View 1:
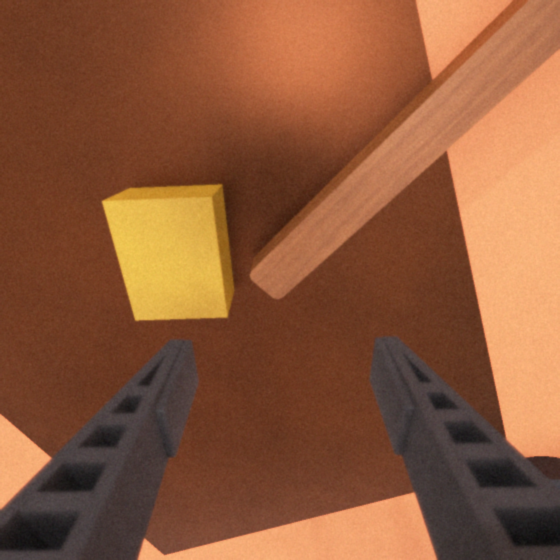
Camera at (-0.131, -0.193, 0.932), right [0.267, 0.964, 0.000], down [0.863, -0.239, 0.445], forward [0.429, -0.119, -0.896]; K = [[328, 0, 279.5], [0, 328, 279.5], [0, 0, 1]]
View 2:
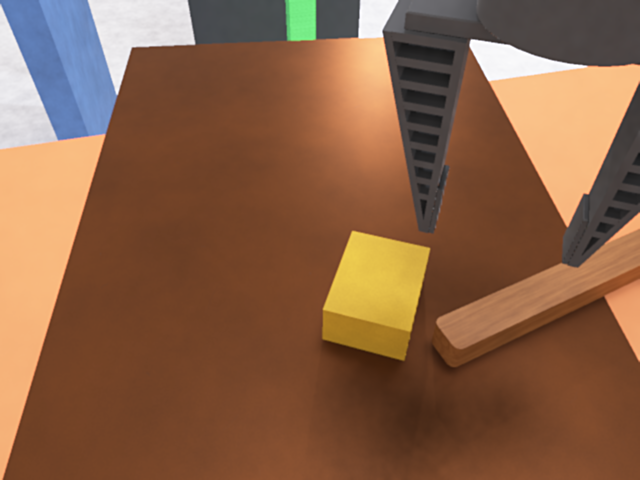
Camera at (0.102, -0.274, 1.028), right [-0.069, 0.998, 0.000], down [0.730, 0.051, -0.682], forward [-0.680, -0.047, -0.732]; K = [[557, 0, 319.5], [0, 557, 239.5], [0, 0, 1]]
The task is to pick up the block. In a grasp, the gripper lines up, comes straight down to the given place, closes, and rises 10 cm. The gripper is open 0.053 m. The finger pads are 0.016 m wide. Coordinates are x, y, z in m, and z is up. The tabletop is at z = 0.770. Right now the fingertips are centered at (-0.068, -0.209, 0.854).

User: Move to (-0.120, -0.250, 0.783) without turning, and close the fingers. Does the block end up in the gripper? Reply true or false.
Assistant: true

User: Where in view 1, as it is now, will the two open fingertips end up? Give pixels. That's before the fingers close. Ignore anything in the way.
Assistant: (102, 183) and (222, 181)

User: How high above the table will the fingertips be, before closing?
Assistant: 0.013 m
